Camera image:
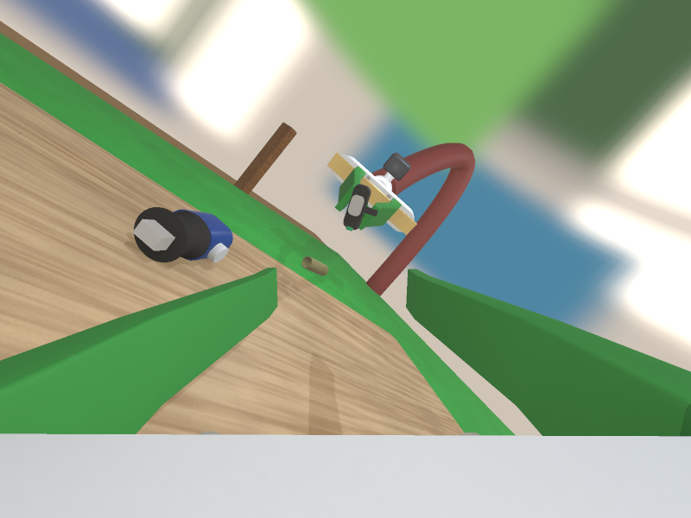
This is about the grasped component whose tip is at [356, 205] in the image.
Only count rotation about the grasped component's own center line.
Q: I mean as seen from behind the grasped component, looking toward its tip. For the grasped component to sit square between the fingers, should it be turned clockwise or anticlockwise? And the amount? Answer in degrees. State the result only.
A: Anticlockwise, 22°
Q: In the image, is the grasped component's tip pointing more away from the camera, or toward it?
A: Toward
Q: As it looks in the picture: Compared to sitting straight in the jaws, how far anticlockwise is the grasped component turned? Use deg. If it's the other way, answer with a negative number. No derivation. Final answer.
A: 22
